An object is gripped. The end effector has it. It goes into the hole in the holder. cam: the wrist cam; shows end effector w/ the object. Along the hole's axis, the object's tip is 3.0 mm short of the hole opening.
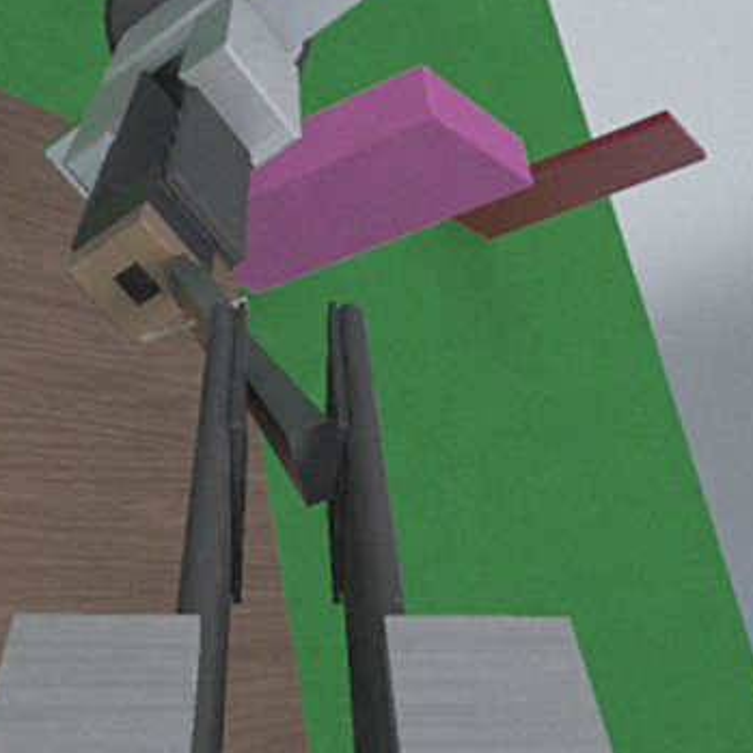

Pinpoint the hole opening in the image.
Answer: (137, 284)
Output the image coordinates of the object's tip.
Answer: (177, 273)
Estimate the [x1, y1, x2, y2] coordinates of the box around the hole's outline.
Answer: [112, 261, 162, 307]
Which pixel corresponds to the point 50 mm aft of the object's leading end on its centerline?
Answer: (251, 372)
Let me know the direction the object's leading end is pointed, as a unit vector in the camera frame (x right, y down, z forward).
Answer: [-0.26, -0.17, 0.95]
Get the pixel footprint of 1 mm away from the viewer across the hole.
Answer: 5.3
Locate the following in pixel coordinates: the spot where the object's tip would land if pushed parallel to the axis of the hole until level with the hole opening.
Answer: (179, 264)
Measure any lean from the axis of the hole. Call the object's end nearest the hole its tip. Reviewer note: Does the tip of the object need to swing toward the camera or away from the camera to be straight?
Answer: The tip needs to swing 15° toward the camera.
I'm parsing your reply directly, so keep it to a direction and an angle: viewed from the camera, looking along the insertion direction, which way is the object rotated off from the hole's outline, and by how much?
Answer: clockwise 24°
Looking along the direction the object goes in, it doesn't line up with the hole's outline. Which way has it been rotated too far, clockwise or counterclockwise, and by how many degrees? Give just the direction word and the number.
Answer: clockwise 24
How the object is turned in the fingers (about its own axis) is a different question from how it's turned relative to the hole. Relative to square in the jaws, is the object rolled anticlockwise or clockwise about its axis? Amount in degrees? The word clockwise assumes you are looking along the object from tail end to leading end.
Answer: Anticlockwise, 15°
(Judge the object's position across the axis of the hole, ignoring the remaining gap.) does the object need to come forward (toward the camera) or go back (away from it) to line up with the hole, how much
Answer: back, 5.1 mm
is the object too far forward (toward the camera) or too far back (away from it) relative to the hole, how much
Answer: too far forward, 5.1 mm
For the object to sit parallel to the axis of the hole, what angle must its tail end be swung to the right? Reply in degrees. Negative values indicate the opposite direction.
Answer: -12
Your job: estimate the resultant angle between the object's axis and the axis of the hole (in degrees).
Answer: 20°
